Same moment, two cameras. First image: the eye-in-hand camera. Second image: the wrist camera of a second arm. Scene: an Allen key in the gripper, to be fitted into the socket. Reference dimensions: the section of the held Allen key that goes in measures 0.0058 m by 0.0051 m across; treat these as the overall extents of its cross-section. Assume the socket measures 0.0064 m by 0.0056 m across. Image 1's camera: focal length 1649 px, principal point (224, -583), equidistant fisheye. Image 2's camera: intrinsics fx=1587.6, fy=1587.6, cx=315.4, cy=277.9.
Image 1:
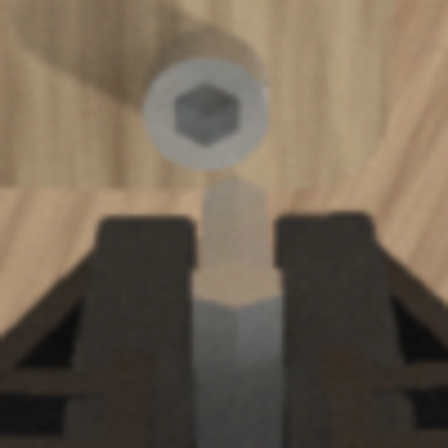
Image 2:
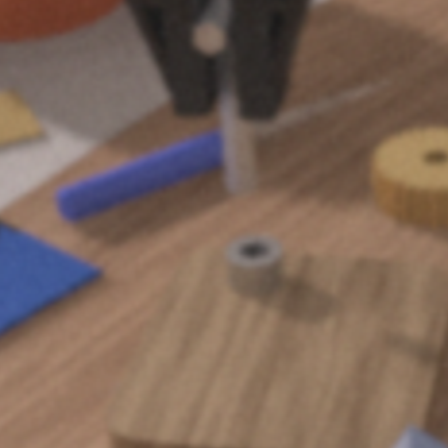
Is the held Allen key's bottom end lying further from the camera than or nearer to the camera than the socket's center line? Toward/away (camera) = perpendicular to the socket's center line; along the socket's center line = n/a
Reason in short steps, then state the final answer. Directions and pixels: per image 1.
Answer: Image 1: leading end at (234, 204), socket at (206, 115)
Image 2: leading end at (242, 189), socket at (254, 250)
Let g be the gap along the axis, d the offset away from image 1's camera, and s the offset to the right in image 1
s ≈ 2.4 mm
In image 1 it looks 7.4 mm out along the axis: 0.39 g + 0.92 d - 0.02 s = 7.4
In image 2 it looks 11.7 mm out along the axis: 0.84 g + 0.52 d + 0.15 s = 11.7
Solving: g = 11.5 mm, d = 3.2 mm
Final answer: Further
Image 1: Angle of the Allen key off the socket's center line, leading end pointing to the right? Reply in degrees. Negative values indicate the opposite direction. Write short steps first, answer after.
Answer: Leading end at (234, 204)
30 mm back along its center line: (238, 399)
If it were straight, that would be at (238, 399)
The difference has a component of 0.0 px to the left
At about 15.65 px/mm, that's 0.0 / 15.65 = 0.0 mm
Its back end leans asin(0.0 / 30) = 0° that way
Final answer: 0
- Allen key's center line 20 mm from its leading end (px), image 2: (234, 94)
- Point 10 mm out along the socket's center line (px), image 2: (250, 205)
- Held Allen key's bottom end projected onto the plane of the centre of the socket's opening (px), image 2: (246, 240)
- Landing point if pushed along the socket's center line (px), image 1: (233, 147)
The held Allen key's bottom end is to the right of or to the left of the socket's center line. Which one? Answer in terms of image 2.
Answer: Left
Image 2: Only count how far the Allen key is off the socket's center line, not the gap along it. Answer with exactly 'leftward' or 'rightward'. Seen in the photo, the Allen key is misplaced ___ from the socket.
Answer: leftward
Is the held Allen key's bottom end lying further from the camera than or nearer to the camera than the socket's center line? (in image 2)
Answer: Further
